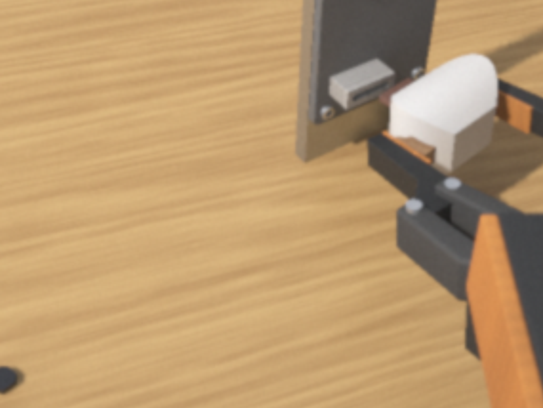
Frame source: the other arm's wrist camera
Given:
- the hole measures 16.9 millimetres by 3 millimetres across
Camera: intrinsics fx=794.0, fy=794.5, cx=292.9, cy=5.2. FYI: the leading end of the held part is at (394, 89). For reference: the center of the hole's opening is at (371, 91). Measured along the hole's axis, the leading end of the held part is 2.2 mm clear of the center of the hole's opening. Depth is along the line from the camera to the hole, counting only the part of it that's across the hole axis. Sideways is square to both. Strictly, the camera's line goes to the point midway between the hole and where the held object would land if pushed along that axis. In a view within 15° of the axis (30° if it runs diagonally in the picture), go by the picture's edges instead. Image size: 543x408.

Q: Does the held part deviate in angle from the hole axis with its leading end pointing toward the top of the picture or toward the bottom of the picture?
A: Down

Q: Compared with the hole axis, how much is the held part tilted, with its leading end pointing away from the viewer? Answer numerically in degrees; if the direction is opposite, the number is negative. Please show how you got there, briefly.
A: Leading end at (394, 89)
30 mm back along its center line: (459, 129)
If it were straight, that would be at (452, 136)
The difference has a component of 1.8 px away from the viewer
At about 1.48 px/mm, that's 1.8 / 1.48 = 1.2 mm
Its back end leans asin(1.2 / 30) = 2° that way, so its leading end points toward the viewer
Answer: -2

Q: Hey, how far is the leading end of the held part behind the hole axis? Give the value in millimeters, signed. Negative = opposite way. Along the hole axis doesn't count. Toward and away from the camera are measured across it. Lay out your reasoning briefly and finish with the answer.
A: Leading end at (394, 89), hole at (371, 91)
Gap along the axis ≈ 2.2 mm
Pushed straight in, it lands at (390, 85)
Its miss has a component of 11.5 px away from the viewer
Scale that way ≈ 1.6 px/mm
Offset = 11.5 / 1.6 = 7.2 mm
Answer: 7.2

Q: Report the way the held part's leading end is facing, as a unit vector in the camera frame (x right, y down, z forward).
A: [-0.65, -0.39, 0.65]
